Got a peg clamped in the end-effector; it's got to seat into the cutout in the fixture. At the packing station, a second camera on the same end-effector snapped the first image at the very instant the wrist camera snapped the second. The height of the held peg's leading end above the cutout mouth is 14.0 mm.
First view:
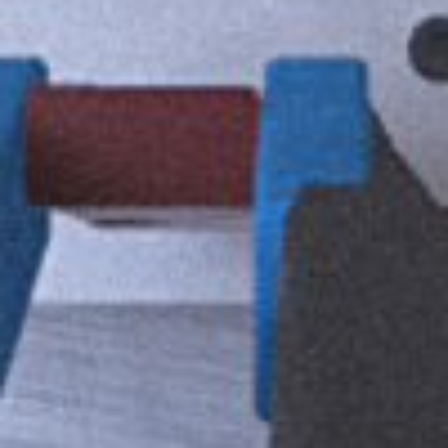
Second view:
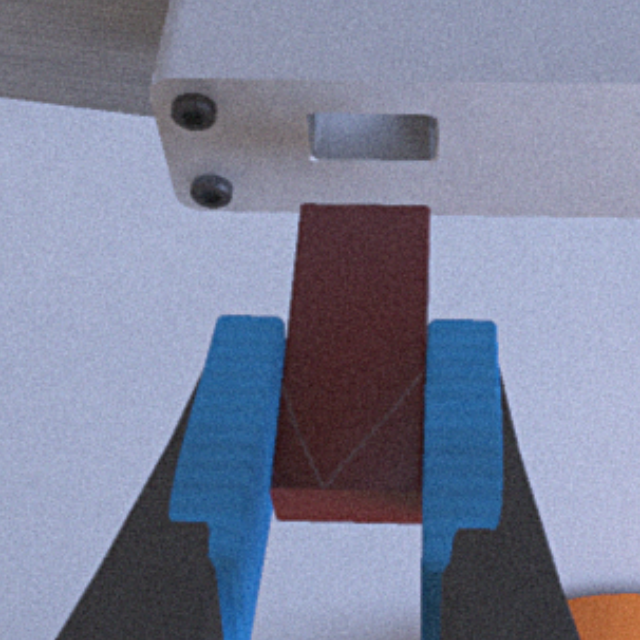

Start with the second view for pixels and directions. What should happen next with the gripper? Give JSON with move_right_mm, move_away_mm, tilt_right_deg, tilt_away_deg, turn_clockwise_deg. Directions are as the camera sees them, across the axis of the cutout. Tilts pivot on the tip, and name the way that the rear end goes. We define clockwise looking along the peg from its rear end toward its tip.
{"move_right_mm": 0.0, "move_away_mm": 0.3, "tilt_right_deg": 0, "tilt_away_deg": 0, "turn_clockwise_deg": 0}
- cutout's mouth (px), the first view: (181, 172)
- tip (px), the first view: (172, 169)
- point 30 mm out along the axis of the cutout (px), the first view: (160, 157)
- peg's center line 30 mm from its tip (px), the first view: (148, 150)
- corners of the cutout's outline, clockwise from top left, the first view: (86, 119), (278, 119), (278, 226), (84, 226)
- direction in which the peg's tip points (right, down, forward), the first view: [0.01, 0.10, 0.99]
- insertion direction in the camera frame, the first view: [0.01, 0.10, 0.99]
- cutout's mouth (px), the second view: (372, 139)
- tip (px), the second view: (366, 224)
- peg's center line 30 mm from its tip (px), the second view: (351, 451)
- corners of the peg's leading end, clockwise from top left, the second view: (299, 203), (430, 205), (430, 245), (304, 243)
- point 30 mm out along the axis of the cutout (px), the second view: (359, 338)
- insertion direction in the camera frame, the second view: [0.03, -0.76, 0.64]
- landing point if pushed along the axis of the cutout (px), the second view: (372, 137)
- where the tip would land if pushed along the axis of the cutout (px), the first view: (182, 175)
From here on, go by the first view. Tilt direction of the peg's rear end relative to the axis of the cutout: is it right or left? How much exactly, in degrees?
0 degrees
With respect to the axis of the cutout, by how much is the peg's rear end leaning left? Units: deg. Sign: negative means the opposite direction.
0
